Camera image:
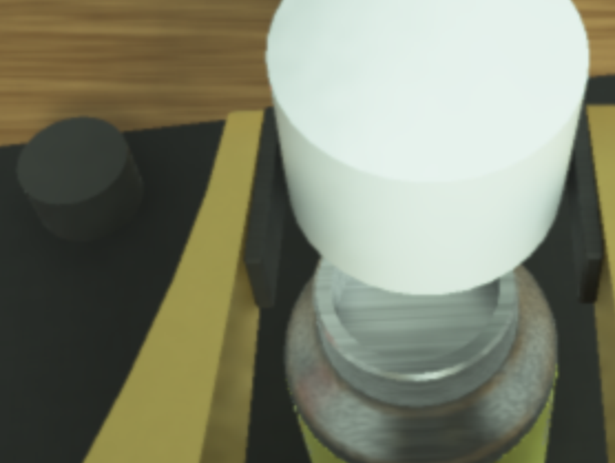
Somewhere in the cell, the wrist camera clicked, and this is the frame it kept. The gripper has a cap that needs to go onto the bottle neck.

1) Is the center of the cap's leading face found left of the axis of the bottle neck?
no
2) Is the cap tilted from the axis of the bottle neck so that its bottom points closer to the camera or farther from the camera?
farther
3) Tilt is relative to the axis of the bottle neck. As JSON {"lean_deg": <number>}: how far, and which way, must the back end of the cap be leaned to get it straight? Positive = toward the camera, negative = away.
{"lean_deg": -3}
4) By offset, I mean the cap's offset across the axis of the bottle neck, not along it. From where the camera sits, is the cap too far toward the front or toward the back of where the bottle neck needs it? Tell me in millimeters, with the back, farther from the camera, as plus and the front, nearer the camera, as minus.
-3.8 mm
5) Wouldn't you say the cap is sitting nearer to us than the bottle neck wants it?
Yes
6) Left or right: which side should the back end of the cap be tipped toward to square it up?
Left
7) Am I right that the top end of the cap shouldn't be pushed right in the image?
Yes
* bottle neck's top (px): [415, 283]
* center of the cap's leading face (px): [425, 172]
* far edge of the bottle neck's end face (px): [409, 201]
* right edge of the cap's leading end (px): [560, 165]
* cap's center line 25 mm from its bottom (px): [428, 62]
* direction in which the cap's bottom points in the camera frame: [-0.03, 0.55, 0.83]
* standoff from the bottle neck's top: 37.3 mm
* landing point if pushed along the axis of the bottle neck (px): [433, 301]
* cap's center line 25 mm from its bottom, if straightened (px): [417, 54]
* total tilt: 4°
